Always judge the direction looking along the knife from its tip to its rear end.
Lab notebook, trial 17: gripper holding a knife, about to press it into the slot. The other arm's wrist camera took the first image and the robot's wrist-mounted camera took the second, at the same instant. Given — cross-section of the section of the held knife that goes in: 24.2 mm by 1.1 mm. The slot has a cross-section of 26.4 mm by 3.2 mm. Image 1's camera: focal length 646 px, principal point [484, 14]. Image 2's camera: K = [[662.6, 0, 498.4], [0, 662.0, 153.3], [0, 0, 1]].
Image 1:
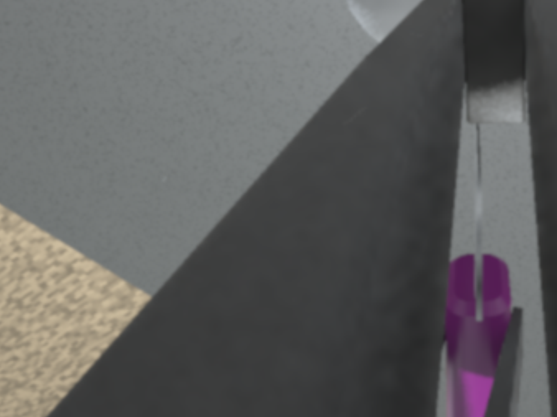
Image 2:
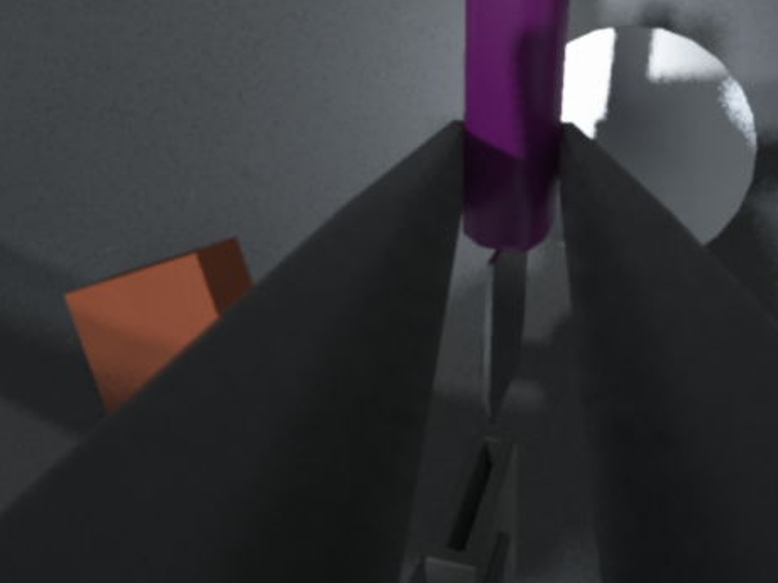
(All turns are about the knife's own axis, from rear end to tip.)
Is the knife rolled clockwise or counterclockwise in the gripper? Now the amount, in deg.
14 degrees counterclockwise
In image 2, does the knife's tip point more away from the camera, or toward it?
away
